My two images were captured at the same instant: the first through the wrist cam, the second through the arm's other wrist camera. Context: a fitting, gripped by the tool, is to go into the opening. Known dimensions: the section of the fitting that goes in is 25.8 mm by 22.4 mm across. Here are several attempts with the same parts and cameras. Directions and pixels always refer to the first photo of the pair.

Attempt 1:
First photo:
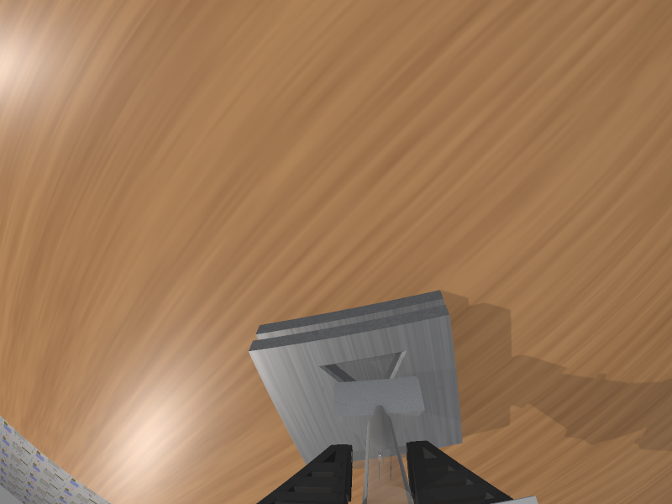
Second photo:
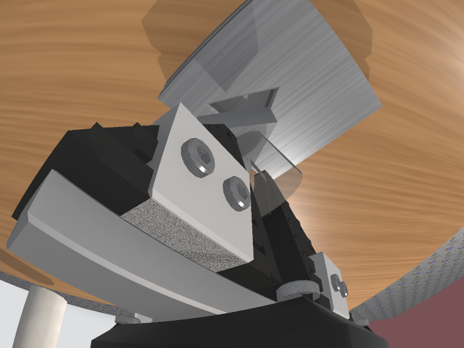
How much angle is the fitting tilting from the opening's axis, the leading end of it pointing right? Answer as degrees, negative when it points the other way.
-3.0

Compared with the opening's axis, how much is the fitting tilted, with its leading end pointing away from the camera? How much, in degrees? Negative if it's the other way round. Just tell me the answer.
-8.2

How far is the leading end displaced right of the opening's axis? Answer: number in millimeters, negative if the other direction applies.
+2.9

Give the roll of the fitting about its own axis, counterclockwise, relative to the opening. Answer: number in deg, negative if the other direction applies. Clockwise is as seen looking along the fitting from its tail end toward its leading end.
-9.7

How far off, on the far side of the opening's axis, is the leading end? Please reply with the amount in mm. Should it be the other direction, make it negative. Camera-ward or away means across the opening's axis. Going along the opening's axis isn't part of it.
-3.3
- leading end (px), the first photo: [376, 393]
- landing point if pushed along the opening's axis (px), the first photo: [375, 370]

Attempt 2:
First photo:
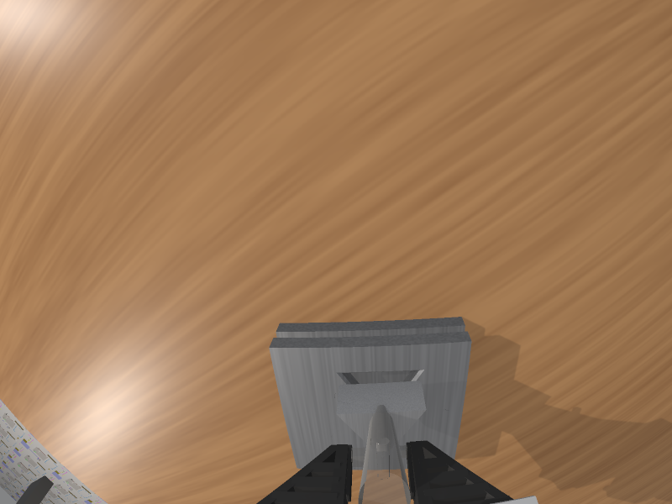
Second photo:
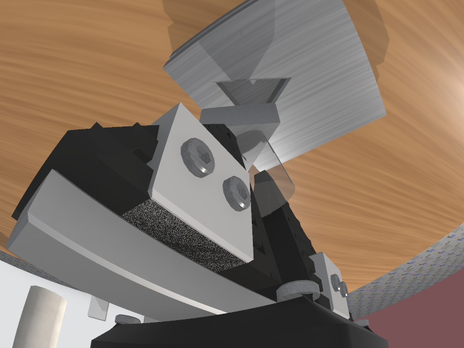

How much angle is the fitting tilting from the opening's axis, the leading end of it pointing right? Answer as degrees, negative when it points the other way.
-1.4

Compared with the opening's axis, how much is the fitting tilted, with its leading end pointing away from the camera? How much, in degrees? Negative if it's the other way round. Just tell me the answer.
-2.4

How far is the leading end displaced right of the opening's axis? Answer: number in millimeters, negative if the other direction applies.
-0.2

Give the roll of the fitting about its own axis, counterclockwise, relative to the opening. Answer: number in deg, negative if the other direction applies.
+0.2

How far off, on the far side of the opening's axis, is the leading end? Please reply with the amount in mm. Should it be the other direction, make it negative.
-5.9
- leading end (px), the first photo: [380, 398]
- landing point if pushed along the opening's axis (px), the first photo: [380, 378]

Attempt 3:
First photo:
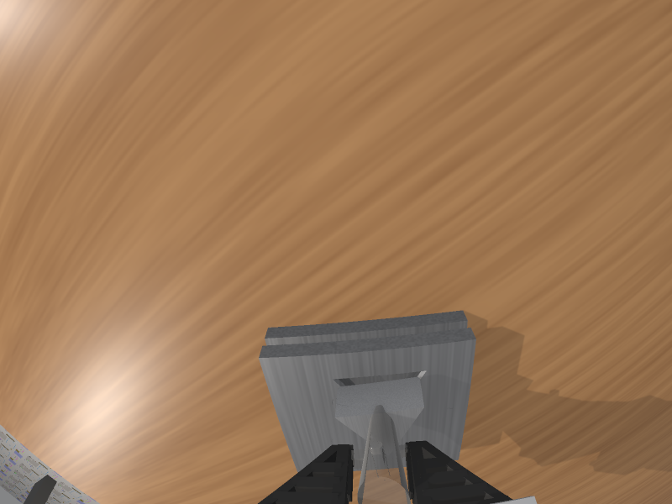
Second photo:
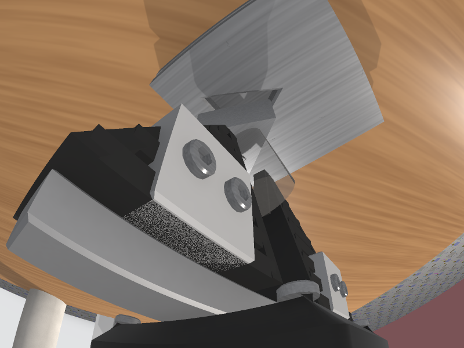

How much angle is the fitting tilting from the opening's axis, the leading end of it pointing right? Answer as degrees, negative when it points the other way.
+2.2

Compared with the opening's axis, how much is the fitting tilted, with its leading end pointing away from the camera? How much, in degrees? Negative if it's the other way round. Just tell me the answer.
0.0

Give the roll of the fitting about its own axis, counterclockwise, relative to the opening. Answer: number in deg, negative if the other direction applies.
+5.1

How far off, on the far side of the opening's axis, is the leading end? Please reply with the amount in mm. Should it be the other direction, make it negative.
-2.8
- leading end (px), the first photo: [381, 397]
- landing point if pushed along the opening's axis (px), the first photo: [380, 388]

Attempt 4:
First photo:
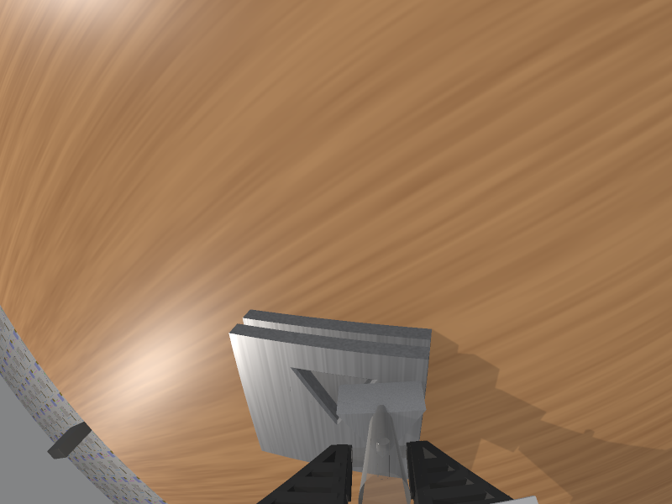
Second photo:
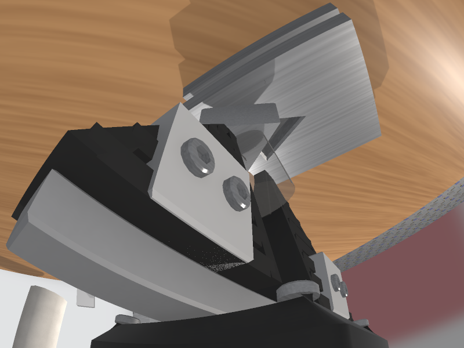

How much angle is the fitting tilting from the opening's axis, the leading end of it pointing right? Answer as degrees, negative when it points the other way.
-12.1

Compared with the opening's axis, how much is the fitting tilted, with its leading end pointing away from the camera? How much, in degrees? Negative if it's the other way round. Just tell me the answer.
+3.8

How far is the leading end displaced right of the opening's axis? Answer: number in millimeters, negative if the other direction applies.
+15.5

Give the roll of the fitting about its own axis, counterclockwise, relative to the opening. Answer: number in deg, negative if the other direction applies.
+1.9

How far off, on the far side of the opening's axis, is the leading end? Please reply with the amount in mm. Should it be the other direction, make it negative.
-8.2
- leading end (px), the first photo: [380, 398]
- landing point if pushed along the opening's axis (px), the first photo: [382, 391]

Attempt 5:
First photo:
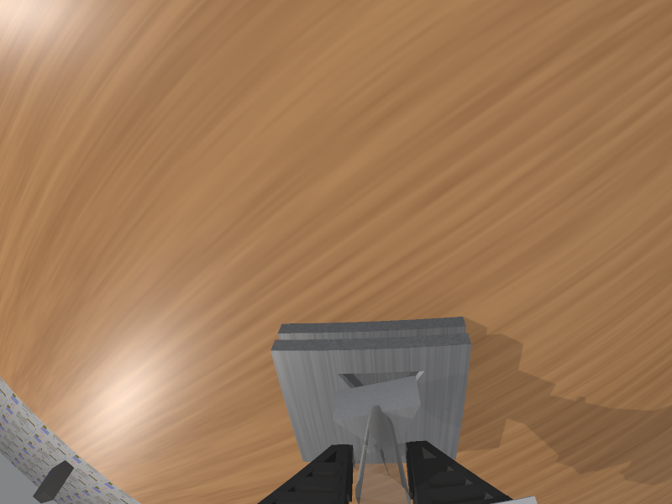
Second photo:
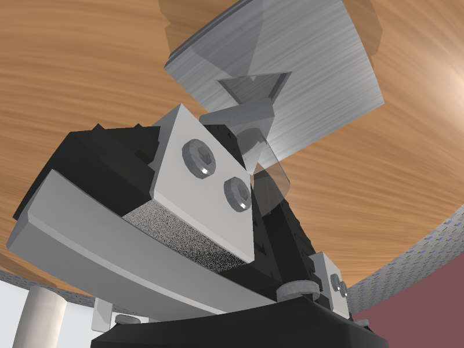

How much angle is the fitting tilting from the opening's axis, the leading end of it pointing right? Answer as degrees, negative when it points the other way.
-3.2

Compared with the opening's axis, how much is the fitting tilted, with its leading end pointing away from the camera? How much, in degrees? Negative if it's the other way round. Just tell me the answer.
+1.4

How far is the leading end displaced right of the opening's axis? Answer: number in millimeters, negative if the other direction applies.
-0.4

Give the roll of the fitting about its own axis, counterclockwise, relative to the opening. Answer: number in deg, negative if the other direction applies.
+10.0

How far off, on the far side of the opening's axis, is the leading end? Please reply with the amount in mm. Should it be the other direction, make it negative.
-8.0
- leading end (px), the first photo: [380, 398]
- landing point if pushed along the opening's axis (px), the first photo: [381, 374]

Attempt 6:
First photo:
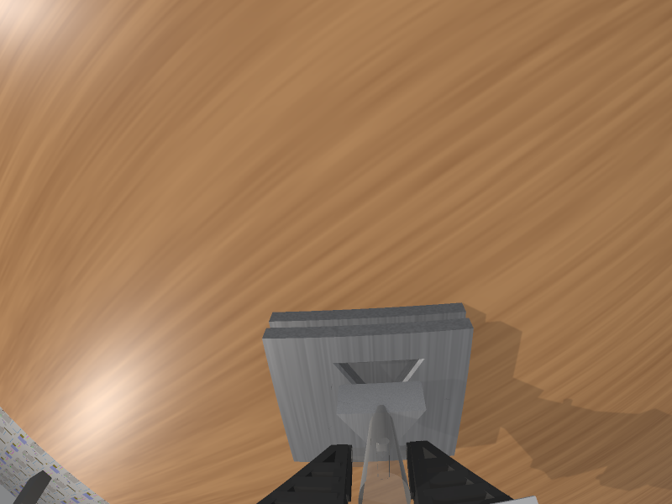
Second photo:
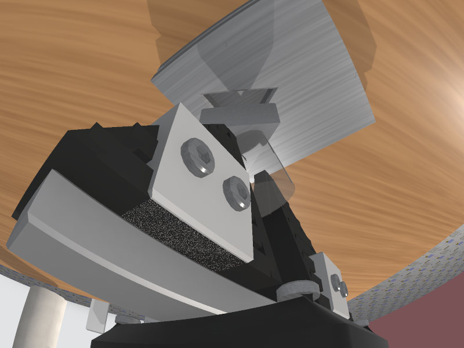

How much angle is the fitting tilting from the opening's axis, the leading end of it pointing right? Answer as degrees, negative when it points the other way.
0.0

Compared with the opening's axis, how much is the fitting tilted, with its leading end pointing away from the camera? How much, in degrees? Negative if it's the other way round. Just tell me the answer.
0.0

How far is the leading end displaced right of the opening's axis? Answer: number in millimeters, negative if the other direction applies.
0.0

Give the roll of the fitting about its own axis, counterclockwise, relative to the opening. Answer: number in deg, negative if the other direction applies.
0.0

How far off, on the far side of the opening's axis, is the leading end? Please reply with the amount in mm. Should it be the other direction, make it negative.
0.0
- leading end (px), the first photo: [380, 398]
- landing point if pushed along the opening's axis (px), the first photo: [379, 380]
